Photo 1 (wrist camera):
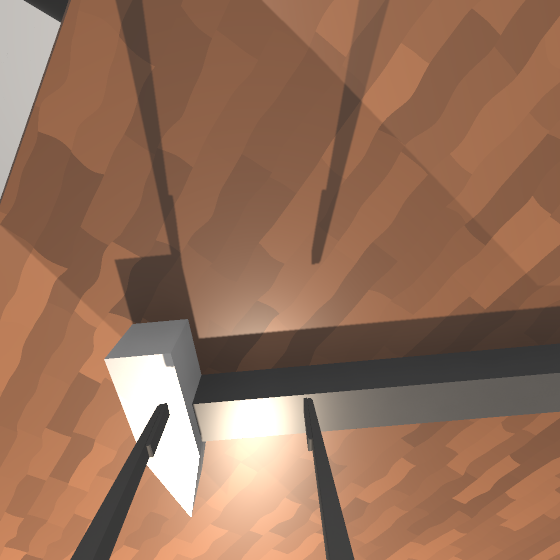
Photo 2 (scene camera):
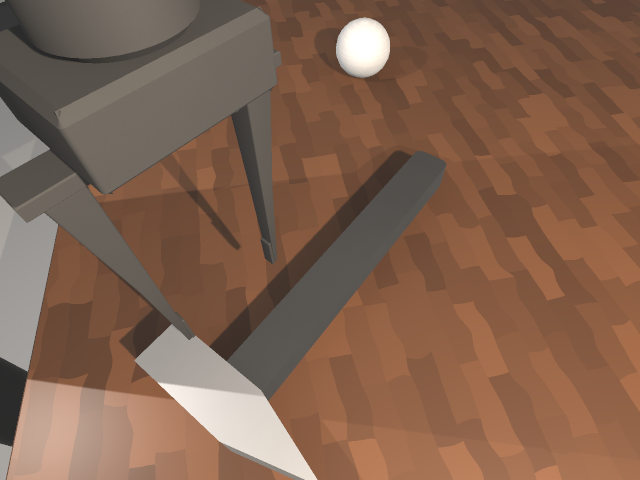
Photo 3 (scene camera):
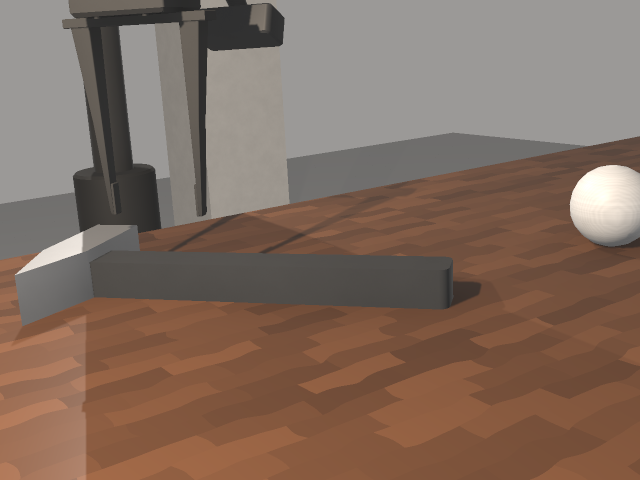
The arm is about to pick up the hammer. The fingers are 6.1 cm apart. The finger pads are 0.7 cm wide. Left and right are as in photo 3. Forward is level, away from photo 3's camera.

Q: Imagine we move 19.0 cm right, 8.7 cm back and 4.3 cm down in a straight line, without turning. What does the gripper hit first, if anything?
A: The hammer
